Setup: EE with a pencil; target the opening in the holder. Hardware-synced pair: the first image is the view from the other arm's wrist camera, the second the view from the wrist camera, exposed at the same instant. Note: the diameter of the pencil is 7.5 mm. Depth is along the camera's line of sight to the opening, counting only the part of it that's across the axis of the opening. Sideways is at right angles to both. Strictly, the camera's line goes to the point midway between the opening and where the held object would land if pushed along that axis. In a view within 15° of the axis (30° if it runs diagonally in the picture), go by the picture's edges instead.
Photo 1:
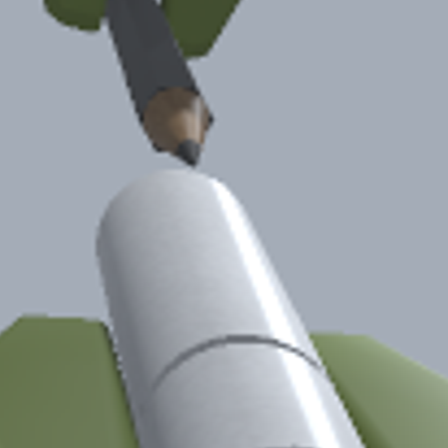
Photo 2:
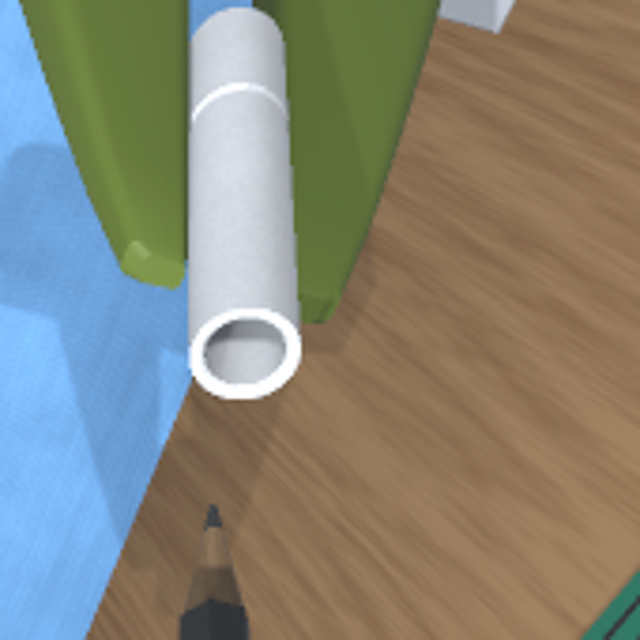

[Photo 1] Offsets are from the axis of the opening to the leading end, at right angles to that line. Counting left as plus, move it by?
4.0 mm
